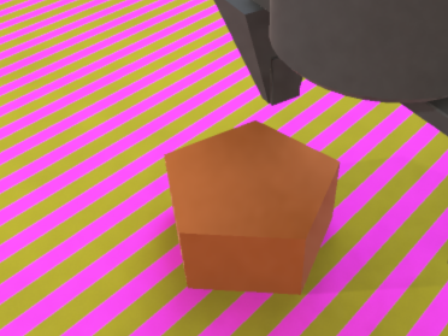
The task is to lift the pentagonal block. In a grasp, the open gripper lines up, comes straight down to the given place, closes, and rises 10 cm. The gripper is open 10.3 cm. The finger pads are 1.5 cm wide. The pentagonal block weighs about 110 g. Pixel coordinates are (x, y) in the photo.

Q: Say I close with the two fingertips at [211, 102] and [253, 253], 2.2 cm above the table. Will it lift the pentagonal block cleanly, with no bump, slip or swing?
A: No.
